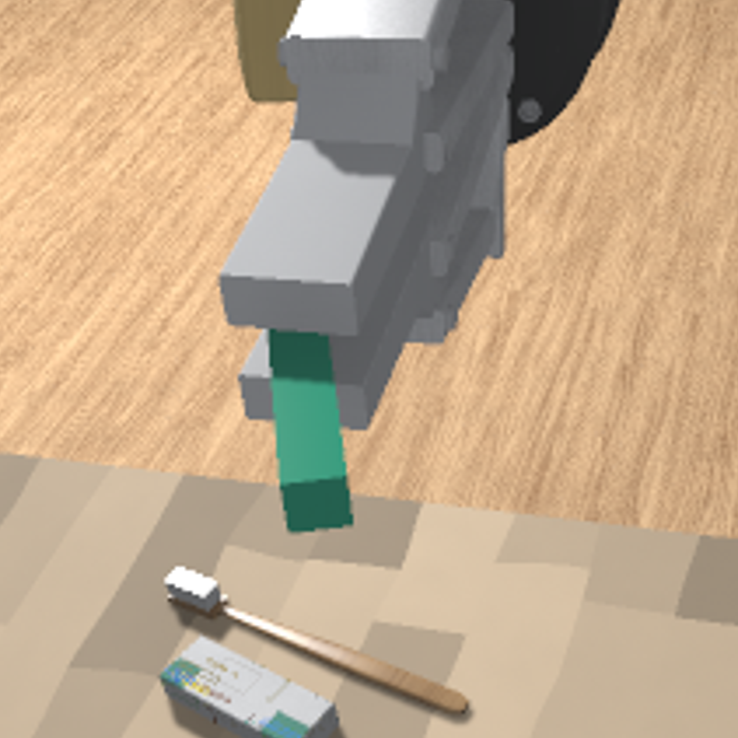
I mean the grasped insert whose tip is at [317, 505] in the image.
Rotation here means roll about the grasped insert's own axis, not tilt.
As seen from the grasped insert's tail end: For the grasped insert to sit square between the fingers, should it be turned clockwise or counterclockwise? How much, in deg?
0 degrees
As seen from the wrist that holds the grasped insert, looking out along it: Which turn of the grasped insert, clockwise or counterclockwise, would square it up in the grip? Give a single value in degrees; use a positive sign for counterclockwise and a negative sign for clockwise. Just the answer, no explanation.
0
